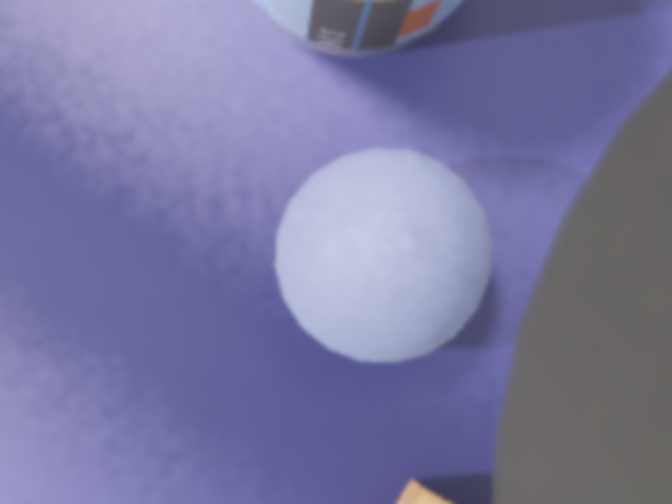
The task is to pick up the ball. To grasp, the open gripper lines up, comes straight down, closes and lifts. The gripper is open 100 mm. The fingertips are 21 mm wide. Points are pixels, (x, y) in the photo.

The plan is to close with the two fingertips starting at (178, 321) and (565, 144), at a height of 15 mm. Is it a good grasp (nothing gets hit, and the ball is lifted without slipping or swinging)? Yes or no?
Yes
